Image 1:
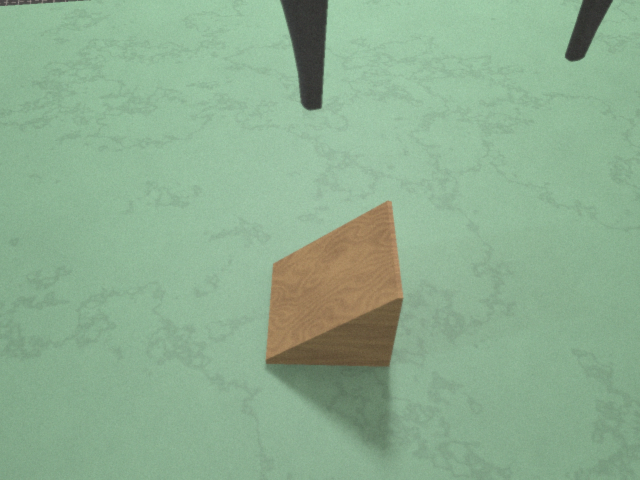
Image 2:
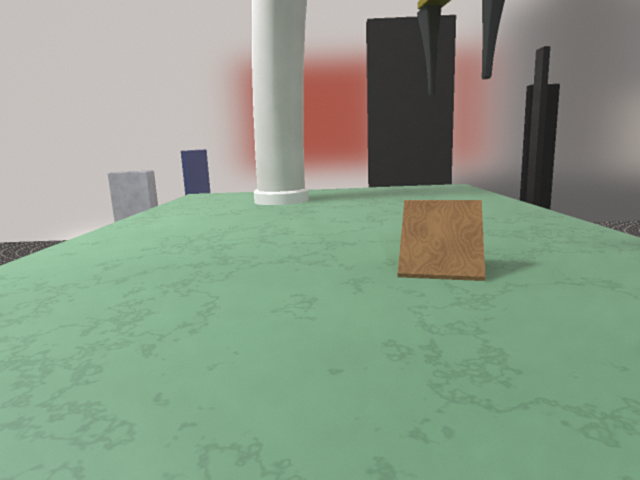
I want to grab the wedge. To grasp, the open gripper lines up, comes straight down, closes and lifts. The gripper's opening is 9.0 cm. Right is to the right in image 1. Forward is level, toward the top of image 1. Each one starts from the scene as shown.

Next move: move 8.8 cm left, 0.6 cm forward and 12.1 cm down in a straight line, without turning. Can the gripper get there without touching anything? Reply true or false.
false

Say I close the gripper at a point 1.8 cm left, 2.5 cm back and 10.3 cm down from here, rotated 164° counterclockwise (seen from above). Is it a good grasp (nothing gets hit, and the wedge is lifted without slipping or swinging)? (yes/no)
no
